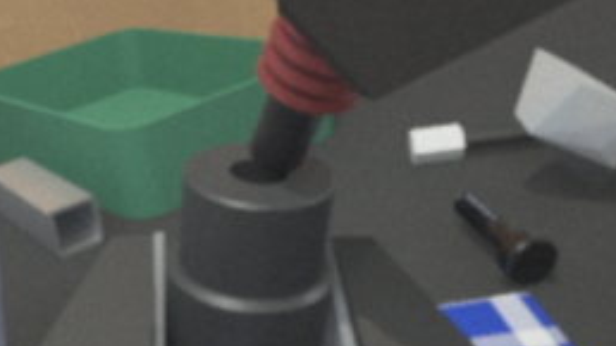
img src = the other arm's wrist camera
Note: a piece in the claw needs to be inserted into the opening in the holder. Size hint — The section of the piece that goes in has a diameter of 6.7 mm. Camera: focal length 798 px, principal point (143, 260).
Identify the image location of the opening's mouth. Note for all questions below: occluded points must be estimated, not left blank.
(259, 171)
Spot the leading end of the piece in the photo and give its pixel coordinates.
(275, 153)
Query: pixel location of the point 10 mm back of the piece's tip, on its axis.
(304, 85)
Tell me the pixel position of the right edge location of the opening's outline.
(289, 174)
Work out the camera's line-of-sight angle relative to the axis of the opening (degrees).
65.2°
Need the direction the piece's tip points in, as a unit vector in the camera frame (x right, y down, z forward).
[-0.19, 0.63, 0.75]
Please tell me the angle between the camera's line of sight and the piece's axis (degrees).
51.6°
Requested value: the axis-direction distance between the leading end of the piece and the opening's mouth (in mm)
1 mm
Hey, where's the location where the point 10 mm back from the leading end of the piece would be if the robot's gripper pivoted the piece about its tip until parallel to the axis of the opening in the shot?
(285, 70)
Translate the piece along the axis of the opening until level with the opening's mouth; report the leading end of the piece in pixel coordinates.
(274, 163)
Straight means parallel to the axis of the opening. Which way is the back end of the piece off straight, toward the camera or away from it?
Toward the camera, by 16.3°.
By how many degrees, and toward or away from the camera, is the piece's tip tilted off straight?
16.3 degrees, away from the camera.
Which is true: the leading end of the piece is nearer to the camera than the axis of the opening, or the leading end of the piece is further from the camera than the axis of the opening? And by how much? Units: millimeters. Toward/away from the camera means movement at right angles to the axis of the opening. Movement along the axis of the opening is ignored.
further, 2 mm
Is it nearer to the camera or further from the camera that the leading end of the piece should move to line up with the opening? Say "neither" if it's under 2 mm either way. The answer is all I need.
nearer
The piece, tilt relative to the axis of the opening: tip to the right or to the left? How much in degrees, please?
left, 12.9°
